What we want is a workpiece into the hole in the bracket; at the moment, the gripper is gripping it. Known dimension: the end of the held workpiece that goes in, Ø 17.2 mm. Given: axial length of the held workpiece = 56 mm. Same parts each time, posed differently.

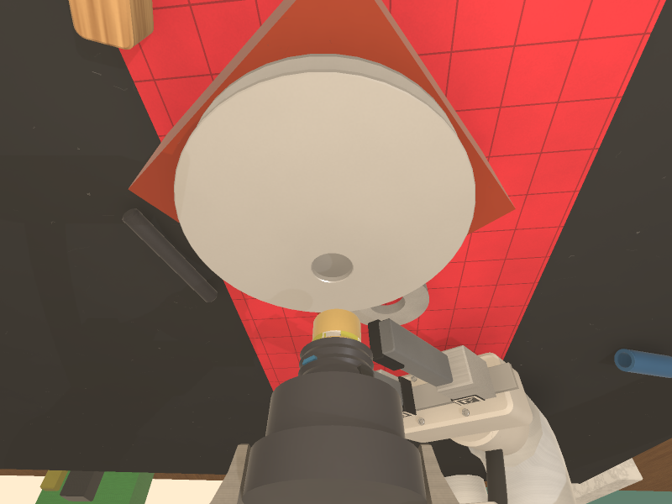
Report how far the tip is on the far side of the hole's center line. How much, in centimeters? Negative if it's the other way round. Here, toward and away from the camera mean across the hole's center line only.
-0.12

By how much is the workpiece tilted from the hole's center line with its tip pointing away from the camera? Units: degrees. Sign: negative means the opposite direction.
0

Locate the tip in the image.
(337,322)

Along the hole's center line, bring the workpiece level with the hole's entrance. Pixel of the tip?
(336,266)

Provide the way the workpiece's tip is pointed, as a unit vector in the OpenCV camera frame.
[0.02, -0.69, 0.73]

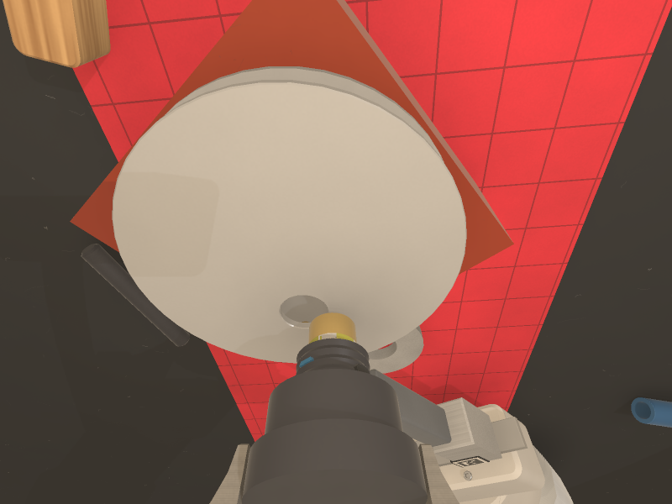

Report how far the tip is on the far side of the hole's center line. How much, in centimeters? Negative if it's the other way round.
0.53

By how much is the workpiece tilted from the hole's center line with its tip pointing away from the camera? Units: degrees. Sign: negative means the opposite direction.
-1

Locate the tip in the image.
(332,327)

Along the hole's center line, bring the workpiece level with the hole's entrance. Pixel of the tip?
(332,323)

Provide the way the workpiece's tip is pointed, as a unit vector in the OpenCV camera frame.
[-0.02, -0.64, 0.77]
